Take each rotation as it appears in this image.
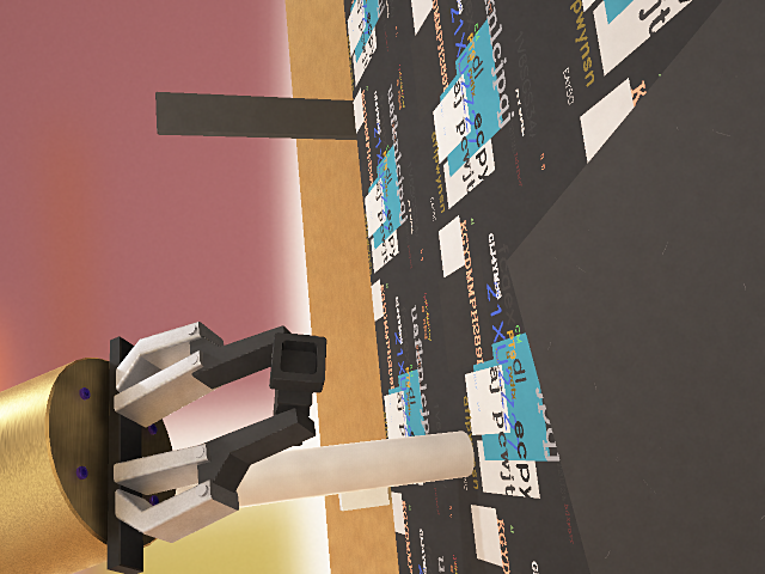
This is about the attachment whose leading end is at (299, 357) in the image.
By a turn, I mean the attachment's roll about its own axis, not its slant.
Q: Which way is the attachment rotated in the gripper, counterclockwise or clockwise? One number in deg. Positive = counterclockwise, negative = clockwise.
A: -11
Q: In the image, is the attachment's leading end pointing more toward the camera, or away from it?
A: Toward
